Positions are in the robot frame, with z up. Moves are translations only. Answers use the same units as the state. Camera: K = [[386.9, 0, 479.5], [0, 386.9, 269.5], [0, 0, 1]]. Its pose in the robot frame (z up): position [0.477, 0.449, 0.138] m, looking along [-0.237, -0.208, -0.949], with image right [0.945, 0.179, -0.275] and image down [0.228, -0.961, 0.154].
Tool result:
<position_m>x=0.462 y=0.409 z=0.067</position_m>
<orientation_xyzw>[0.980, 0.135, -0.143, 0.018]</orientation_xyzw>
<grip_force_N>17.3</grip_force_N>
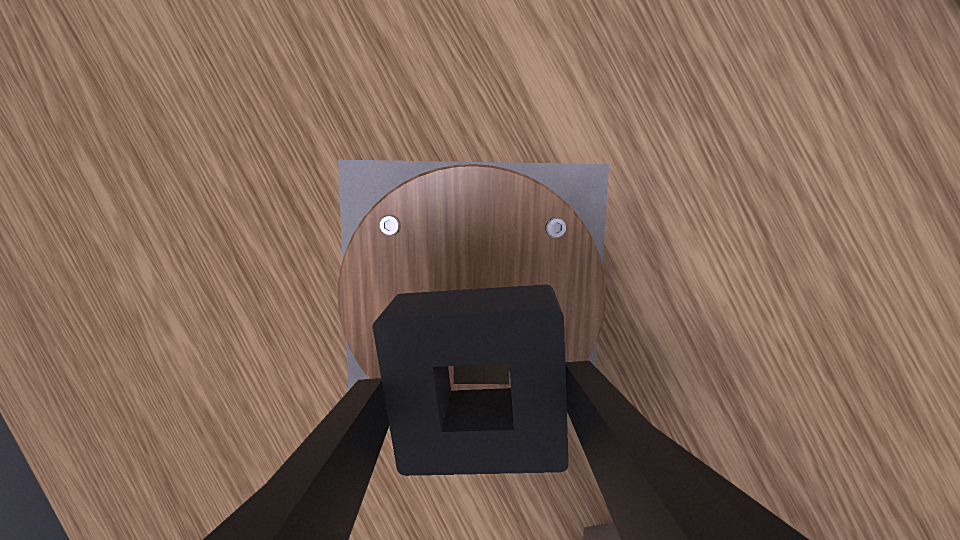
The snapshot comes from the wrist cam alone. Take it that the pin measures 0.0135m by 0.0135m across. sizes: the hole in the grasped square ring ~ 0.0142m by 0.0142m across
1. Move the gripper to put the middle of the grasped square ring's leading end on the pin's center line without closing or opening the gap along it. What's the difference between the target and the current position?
x=0.001 y=-0.001 z=0.000
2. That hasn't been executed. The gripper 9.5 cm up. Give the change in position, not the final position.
x=0.000 y=0.000 z=0.095
